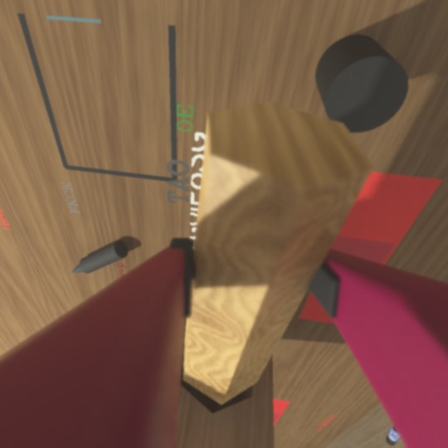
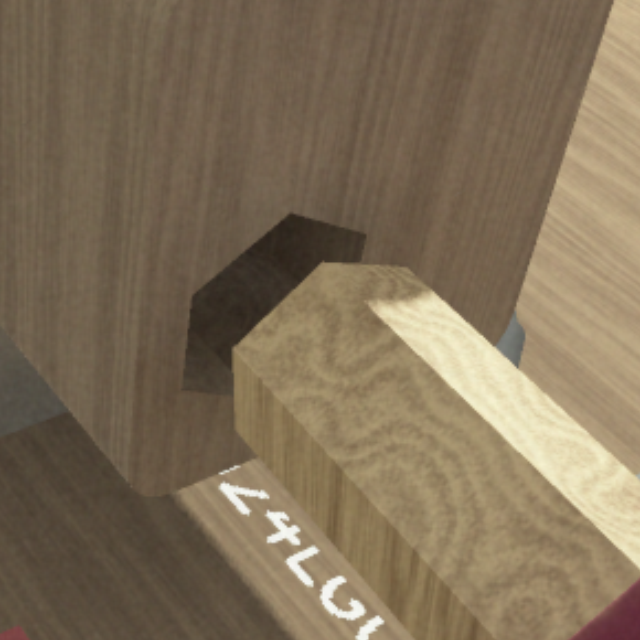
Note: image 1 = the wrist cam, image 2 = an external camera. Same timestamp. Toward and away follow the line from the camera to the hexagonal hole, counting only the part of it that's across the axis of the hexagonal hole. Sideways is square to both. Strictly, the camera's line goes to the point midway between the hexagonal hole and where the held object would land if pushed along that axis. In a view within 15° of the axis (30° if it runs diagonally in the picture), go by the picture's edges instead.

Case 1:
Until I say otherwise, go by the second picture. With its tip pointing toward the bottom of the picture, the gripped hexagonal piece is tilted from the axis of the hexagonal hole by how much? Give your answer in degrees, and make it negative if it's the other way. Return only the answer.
-1
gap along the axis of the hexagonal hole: 12 mm
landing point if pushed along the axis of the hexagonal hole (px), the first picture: (217, 370)
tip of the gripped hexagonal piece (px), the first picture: (219, 359)
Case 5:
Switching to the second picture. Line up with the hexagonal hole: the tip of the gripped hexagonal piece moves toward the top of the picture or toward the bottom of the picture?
down
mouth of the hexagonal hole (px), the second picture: (274, 312)
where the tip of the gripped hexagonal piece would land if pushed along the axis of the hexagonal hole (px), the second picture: (275, 306)
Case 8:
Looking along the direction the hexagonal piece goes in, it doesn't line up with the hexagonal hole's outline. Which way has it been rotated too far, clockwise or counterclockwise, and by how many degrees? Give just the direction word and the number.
counterclockwise 9
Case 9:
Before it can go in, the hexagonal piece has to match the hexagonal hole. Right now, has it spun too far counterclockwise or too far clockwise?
counterclockwise
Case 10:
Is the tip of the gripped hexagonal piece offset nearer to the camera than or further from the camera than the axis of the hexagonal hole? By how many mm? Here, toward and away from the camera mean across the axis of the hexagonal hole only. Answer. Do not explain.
nearer, 1 mm
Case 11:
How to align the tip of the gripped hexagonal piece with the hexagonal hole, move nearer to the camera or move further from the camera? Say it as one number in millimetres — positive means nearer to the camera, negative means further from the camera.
-1
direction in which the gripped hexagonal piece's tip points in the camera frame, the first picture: [-0.08, 0.72, 0.68]
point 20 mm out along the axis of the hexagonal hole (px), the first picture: (221, 348)
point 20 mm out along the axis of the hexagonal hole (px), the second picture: (350, 386)
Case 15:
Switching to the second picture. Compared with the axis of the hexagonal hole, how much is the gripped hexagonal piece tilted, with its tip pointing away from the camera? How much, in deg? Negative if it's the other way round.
1
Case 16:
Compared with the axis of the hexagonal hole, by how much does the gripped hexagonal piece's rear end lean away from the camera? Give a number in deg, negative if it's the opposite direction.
-1
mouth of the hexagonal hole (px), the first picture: (217, 367)
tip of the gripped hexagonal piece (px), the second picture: (319, 349)
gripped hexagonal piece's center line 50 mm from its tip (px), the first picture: (238, 295)
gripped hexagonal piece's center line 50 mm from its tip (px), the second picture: (534, 571)
